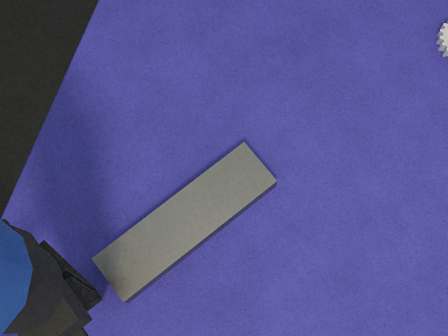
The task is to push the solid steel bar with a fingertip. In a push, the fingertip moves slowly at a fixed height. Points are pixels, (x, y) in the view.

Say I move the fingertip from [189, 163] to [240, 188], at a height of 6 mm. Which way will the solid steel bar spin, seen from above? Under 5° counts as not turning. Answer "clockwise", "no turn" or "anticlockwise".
clockwise
